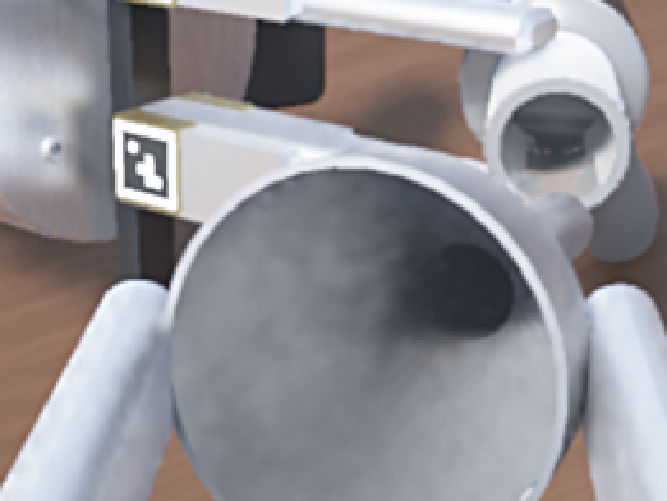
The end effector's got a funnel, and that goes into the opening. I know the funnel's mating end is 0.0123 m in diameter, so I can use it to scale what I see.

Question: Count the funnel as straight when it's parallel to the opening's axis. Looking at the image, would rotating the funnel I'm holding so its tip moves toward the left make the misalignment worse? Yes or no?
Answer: No

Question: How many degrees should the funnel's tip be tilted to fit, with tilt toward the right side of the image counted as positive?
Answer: -13°

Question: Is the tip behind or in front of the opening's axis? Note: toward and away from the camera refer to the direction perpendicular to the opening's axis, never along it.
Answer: Behind

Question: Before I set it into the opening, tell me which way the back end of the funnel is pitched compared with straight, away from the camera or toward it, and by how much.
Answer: Toward the camera by 12°

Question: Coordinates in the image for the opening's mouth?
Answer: (557, 148)

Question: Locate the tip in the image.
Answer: (558, 225)

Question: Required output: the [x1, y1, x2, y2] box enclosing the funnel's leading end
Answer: [525, 191, 592, 259]

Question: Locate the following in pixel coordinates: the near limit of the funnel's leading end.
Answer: (558, 191)

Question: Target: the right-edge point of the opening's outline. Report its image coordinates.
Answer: (616, 145)

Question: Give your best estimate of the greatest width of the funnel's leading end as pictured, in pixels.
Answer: 69

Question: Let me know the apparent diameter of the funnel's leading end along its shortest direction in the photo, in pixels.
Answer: 66

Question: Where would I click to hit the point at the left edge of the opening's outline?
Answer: (499, 151)

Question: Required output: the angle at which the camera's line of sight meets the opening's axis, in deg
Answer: 17

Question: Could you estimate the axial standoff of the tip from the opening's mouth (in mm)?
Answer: 10.3

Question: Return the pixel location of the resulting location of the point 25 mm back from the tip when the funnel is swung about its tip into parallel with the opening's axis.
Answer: (562, 296)

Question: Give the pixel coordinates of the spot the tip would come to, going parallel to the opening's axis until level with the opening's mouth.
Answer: (557, 201)

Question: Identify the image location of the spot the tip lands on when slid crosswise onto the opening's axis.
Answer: (558, 168)
